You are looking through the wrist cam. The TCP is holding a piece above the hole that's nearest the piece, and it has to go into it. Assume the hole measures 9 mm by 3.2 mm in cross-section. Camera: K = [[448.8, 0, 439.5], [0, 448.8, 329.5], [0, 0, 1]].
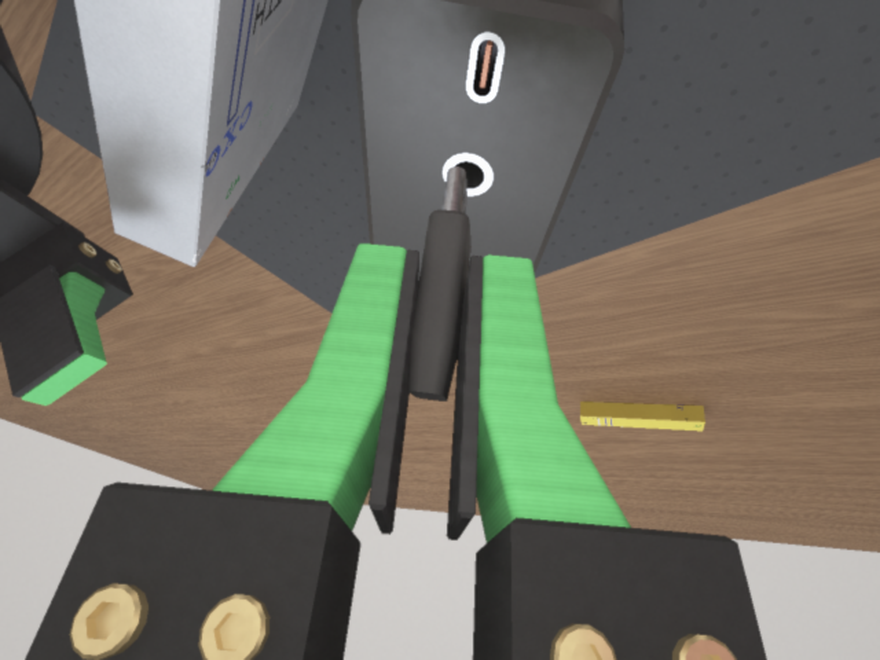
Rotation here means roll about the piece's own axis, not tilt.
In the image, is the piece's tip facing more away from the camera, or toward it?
Away
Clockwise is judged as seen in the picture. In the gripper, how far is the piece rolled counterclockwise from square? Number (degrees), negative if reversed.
7
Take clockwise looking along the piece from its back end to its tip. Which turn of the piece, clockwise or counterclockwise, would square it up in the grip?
Clockwise
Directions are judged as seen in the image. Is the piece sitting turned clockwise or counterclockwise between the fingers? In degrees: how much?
7 degrees counterclockwise
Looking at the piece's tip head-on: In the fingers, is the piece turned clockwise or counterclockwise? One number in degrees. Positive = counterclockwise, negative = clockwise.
-7
